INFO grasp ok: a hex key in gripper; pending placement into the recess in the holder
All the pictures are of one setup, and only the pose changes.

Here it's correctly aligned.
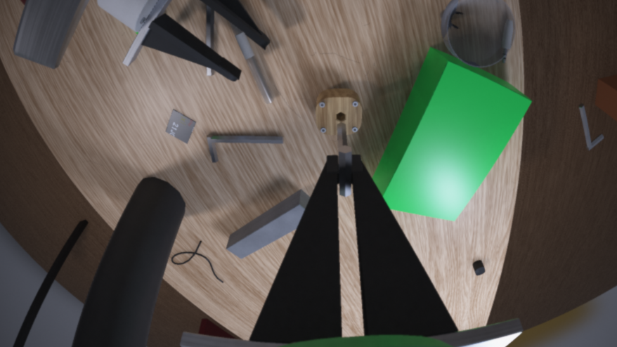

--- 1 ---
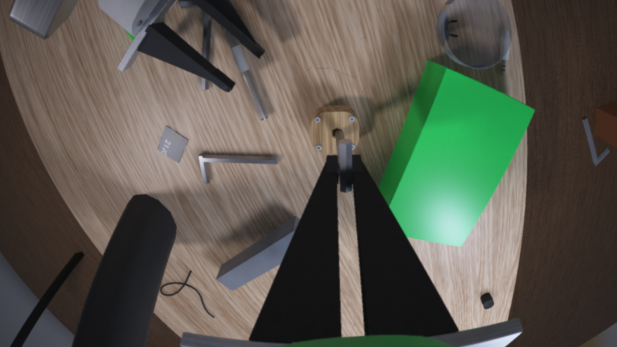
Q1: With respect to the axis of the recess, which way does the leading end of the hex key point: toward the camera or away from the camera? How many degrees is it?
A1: toward, 2°

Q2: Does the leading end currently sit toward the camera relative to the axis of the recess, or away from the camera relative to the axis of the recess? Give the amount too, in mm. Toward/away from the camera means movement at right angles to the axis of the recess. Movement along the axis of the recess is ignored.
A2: away, 0.6 mm

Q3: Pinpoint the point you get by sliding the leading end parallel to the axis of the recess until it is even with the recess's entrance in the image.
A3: (339, 133)

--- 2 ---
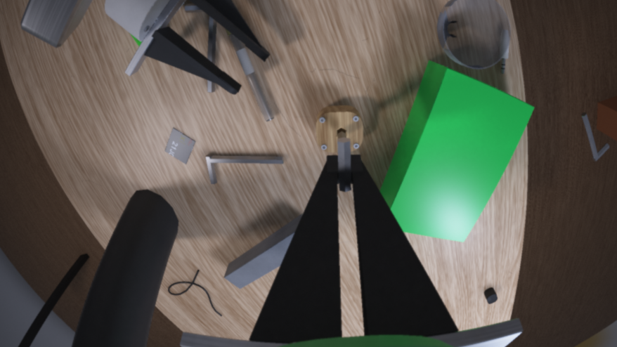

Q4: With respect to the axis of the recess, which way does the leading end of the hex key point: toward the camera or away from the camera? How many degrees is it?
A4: 0°

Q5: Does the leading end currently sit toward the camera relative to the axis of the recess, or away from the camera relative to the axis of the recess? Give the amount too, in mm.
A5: 0.0 mm

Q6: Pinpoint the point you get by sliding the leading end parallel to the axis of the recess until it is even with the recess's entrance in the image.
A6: (341, 132)

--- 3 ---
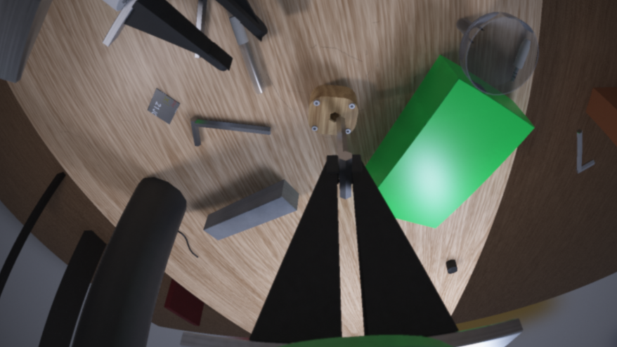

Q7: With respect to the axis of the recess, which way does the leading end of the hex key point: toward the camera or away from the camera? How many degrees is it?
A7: away, 1°

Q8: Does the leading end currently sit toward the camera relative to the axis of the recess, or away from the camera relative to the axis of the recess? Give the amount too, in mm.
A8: away, 0.7 mm

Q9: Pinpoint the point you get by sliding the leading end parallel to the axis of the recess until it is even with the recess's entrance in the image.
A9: (340, 117)

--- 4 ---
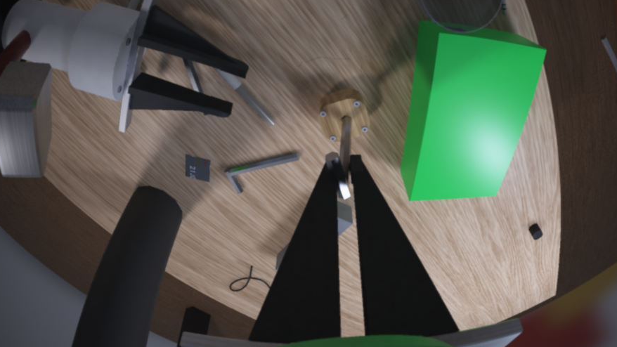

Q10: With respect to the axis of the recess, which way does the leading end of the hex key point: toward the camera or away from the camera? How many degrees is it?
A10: toward, 3°

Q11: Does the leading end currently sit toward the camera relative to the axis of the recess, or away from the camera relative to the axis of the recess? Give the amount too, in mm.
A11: toward, 1.2 mm

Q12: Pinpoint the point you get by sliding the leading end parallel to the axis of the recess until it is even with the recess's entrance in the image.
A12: (347, 119)

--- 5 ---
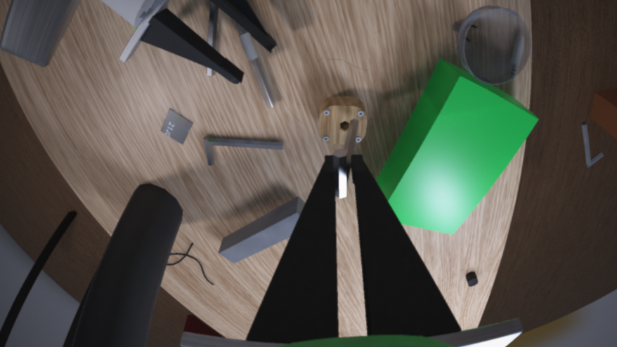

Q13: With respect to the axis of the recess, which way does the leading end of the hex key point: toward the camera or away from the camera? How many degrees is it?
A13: toward, 3°

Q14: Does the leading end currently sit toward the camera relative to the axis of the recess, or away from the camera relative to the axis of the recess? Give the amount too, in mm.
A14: toward, 5.2 mm

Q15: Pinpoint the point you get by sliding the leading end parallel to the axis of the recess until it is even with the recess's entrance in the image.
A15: (354, 118)

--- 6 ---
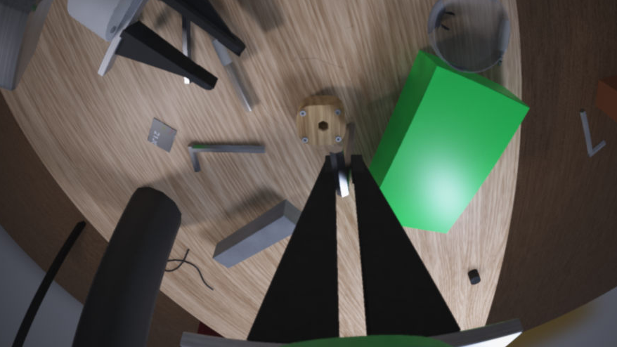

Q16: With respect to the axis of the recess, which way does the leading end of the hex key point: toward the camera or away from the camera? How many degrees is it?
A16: 0°

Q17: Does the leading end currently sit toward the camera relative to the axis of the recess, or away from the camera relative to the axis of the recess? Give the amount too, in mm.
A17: away, 0.7 mm

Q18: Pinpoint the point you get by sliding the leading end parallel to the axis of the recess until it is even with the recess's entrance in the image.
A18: (351, 125)

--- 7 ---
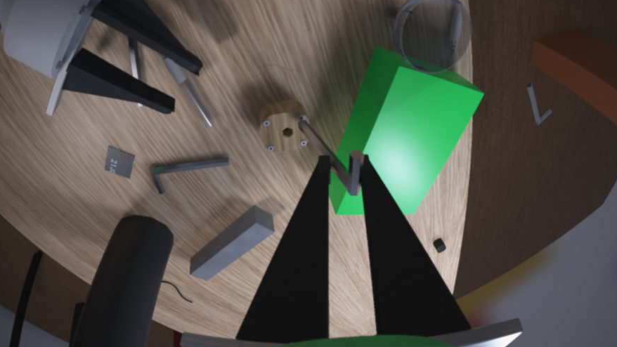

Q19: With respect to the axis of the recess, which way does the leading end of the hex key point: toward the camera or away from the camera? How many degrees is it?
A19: toward, 5°

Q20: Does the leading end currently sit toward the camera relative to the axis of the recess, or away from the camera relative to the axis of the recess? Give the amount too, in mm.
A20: toward, 7.0 mm

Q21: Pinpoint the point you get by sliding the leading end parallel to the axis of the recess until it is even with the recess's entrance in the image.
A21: (300, 120)
